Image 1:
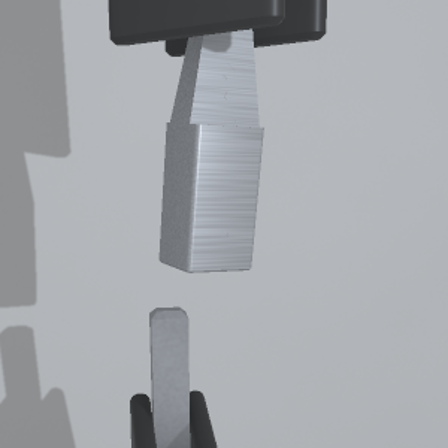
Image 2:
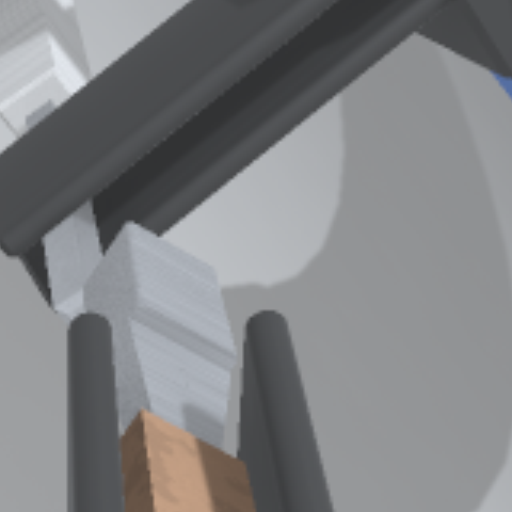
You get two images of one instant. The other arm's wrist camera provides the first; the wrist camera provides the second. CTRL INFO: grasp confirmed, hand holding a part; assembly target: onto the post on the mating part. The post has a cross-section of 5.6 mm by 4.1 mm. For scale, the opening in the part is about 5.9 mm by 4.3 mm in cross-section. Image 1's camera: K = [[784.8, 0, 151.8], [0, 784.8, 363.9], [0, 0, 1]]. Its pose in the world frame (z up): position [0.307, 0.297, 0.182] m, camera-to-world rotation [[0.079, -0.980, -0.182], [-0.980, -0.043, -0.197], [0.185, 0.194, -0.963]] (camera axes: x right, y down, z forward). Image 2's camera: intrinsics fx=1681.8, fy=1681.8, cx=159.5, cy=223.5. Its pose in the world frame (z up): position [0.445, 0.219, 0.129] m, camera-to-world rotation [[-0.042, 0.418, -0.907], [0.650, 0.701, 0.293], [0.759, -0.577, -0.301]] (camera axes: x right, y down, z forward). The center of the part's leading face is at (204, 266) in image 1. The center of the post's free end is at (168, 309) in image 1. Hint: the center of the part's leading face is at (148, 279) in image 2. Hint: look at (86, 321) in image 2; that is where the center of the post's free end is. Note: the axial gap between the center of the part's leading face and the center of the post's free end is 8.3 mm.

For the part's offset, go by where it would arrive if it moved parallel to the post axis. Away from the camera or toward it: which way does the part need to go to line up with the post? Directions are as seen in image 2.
away
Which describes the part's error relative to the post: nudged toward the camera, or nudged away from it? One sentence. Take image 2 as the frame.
It's nudged toward the camera.
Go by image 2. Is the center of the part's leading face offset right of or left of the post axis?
right
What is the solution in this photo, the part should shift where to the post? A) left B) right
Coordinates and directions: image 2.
A
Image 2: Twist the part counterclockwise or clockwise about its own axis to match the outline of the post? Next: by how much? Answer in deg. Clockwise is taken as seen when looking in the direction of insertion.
clockwise, 23°
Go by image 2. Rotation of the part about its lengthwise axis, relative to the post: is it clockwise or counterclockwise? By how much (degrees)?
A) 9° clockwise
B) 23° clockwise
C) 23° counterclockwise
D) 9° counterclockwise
C
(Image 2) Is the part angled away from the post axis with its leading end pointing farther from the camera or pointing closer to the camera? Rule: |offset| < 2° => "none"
farther
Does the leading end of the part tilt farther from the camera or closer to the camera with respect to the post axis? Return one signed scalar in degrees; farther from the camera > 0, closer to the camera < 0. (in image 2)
4
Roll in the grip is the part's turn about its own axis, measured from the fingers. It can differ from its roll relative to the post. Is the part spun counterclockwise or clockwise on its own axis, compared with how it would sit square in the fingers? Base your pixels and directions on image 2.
clockwise
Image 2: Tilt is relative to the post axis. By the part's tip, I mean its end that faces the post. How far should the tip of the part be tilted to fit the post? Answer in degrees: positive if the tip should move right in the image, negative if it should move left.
-2°
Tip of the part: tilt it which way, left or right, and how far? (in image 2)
2° to the left
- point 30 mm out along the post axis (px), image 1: (164, 101)
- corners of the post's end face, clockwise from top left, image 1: (156, 307), (179, 306), (181, 310), (157, 311)
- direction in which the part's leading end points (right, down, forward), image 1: [-0.05, 0.95, 0.30]
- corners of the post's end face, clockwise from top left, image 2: (67, 314), (84, 303), (104, 327), (88, 338)
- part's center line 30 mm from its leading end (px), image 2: (174, 435)
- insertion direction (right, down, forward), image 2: [-0.13, -0.44, 0.89]
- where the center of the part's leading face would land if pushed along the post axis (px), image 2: (138, 240)
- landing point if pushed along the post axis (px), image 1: (204, 324)
